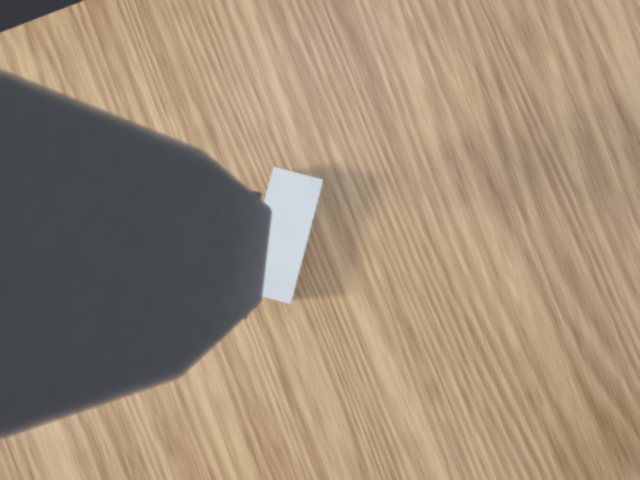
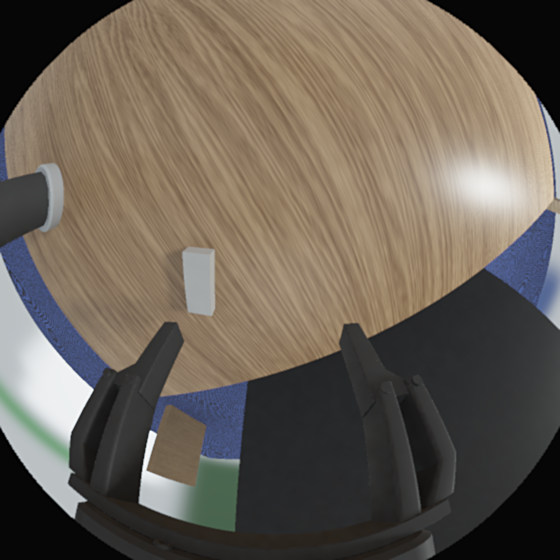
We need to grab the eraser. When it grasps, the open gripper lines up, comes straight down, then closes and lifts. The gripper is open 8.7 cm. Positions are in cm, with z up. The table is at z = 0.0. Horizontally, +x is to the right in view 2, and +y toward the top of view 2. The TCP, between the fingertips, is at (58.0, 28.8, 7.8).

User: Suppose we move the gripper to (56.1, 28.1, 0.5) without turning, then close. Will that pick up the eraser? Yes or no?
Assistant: No

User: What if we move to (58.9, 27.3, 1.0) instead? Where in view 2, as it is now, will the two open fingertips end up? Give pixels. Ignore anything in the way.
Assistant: (226, 292) and (327, 291)

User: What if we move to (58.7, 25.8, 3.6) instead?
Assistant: (219, 326) and (329, 325)

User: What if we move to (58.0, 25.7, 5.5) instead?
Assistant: (204, 342) and (324, 343)

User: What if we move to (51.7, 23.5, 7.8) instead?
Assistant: (137, 371) and (236, 387)

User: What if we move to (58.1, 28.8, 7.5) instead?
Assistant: (185, 329) and (342, 330)

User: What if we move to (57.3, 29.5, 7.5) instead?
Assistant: (169, 318) and (329, 320)

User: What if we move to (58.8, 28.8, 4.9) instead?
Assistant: (208, 303) and (341, 303)

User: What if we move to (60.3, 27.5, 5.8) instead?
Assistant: (230, 328) and (363, 325)
